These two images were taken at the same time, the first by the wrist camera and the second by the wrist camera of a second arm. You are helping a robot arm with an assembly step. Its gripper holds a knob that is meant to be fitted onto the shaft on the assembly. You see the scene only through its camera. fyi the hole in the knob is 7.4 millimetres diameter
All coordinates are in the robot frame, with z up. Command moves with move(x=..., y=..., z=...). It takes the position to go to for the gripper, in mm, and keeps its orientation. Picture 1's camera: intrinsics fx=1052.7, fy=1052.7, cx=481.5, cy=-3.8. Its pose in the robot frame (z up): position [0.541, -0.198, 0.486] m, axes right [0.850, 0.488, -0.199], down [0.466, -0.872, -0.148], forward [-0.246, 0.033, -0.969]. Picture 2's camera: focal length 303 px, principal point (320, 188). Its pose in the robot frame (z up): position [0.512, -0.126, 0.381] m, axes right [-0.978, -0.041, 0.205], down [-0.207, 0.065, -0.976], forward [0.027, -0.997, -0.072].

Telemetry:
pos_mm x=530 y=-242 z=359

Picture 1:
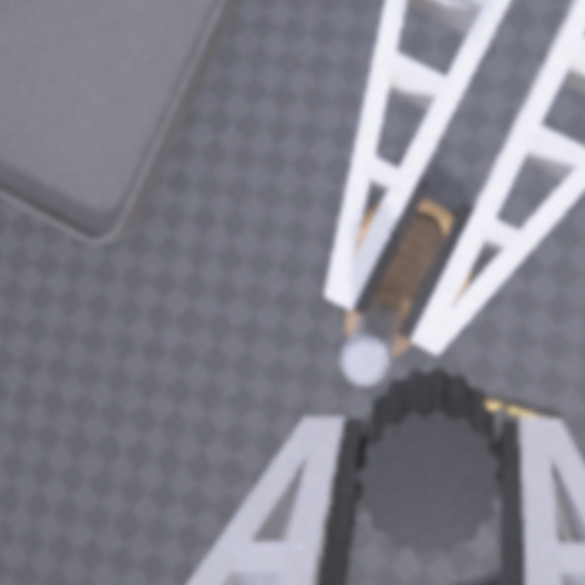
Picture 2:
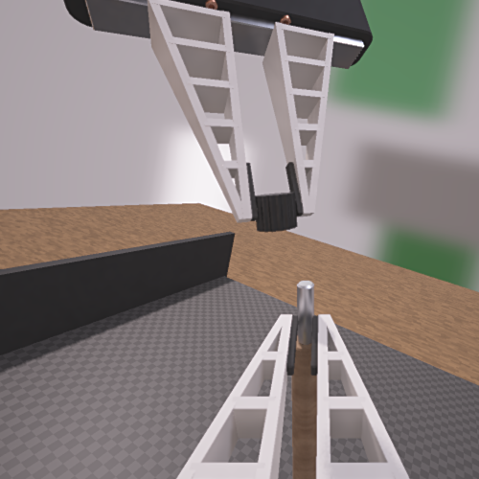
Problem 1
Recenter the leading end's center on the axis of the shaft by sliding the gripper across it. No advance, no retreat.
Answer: move(x=520, y=-246, z=361)
